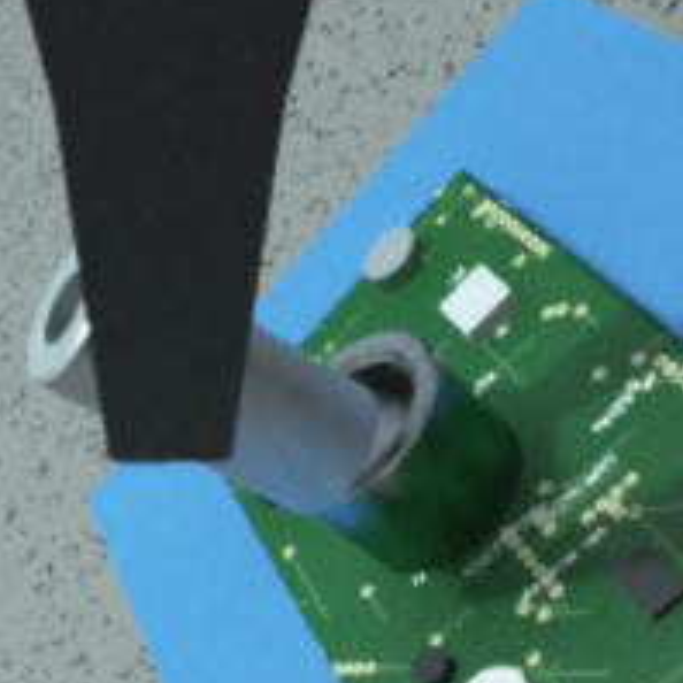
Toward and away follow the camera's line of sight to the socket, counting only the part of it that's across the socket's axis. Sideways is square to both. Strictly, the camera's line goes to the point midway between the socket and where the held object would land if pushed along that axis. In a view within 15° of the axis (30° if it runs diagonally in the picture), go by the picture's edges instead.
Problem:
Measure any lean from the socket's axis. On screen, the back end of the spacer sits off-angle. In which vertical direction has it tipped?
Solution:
Down
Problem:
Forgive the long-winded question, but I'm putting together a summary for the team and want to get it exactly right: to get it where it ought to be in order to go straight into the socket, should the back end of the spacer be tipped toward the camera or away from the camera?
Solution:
Toward
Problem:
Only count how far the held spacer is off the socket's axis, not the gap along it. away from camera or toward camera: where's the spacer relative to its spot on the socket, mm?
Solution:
toward camera, 5.9 mm
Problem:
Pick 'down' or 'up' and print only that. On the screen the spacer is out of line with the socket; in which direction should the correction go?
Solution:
up
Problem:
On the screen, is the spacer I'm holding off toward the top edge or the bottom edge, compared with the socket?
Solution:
bottom
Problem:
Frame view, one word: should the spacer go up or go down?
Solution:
up
